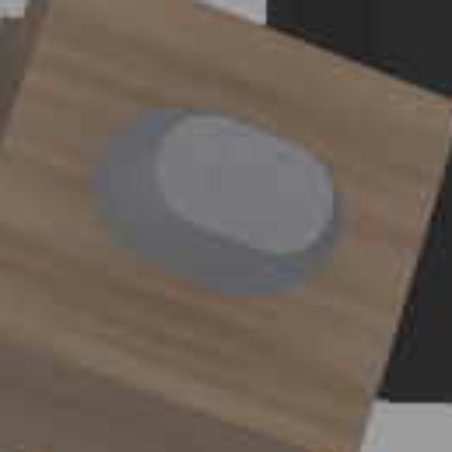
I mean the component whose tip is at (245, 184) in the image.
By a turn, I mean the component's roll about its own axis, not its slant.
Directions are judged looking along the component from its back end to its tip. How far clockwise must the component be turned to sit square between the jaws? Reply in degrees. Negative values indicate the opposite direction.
18
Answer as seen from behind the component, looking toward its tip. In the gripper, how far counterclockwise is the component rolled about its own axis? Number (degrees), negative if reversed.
18
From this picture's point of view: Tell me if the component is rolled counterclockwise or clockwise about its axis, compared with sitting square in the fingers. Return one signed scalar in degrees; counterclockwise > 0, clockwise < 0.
-18
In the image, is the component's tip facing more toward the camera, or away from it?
Toward
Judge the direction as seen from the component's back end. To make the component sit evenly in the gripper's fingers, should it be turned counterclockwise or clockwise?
Clockwise
